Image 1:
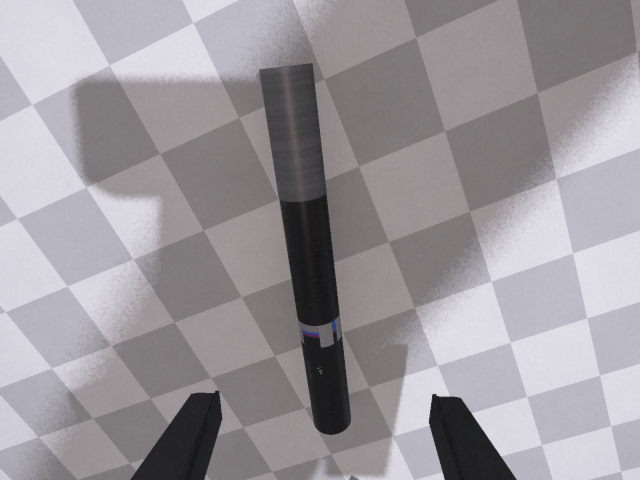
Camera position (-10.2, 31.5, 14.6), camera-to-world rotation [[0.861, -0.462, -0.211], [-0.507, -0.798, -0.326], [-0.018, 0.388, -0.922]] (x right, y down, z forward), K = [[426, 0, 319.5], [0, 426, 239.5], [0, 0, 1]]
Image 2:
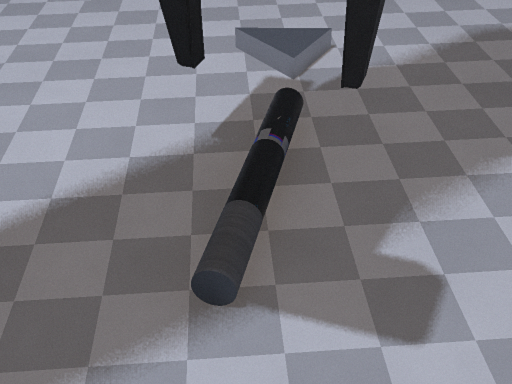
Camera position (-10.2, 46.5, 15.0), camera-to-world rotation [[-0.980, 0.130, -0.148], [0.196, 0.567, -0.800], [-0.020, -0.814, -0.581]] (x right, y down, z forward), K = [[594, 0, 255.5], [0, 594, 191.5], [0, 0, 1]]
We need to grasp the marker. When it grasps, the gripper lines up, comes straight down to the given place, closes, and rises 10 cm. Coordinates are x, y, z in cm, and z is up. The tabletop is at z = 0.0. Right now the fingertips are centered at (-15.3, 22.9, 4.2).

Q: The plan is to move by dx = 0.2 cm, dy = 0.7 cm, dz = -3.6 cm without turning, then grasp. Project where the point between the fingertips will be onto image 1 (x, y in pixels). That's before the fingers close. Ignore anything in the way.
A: (320, 322)

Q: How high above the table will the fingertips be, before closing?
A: 0.6 cm

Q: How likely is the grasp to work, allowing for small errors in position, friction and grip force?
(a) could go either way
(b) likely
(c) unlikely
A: b

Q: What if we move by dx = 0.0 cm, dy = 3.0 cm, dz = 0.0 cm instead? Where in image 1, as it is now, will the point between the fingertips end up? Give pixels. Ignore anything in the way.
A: (273, 337)

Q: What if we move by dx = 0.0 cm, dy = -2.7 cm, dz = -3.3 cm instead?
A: (359, 389)

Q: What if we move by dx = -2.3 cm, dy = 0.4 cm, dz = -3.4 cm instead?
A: (270, 356)
